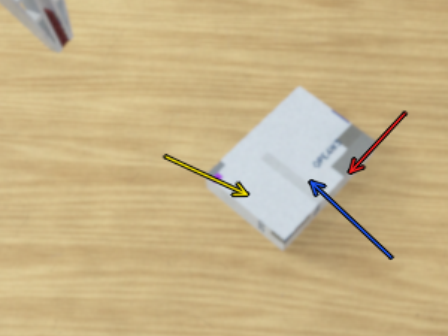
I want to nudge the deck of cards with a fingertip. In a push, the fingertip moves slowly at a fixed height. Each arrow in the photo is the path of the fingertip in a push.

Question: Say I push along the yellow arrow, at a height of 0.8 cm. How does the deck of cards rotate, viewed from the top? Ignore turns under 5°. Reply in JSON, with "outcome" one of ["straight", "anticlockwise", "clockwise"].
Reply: {"outcome": "anticlockwise"}
